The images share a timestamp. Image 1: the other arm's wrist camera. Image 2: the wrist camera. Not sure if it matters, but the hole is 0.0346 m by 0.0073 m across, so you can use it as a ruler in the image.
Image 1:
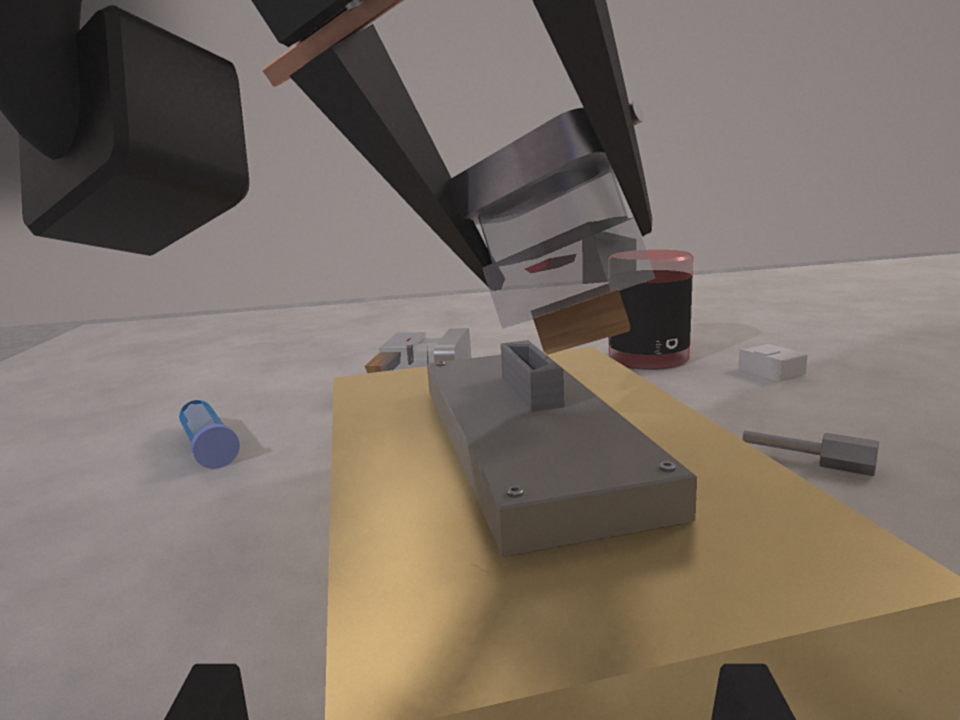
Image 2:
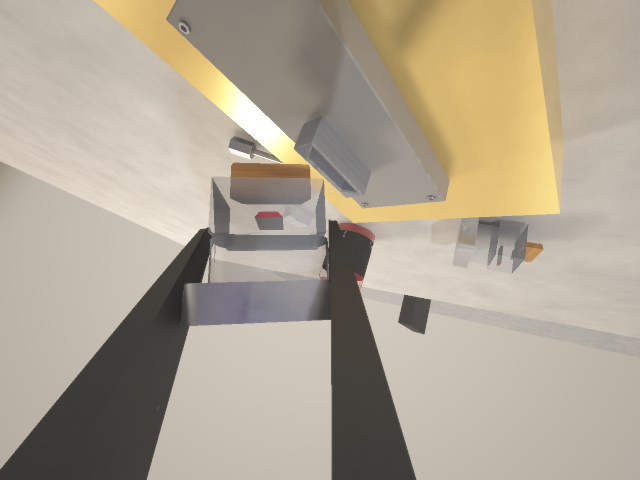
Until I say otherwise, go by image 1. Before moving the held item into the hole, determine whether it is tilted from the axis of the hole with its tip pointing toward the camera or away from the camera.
toward
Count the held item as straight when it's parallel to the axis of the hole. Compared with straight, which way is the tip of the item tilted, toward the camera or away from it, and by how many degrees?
Toward the camera, 13.1°
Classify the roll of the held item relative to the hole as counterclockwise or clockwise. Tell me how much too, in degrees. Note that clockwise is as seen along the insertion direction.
counterclockwise, 41.0°
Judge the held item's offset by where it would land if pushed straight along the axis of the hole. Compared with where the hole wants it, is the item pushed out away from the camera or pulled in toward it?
Pulled in
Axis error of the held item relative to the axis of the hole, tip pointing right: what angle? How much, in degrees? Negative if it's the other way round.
16.4
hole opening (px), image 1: (529, 354)
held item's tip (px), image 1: (590, 341)
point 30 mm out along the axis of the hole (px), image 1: (526, 272)
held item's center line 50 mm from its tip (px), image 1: (544, 199)
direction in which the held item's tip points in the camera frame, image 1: [0.31, 0.95, 0.02]
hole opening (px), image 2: (330, 174)
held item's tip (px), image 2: (271, 167)
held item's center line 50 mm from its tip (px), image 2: (271, 279)
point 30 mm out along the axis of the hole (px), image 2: (310, 231)
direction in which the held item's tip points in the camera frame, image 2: [-0.04, -0.97, 0.23]
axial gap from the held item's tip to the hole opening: 8.1 mm
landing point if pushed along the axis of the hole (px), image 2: (278, 152)
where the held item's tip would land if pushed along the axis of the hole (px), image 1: (591, 364)
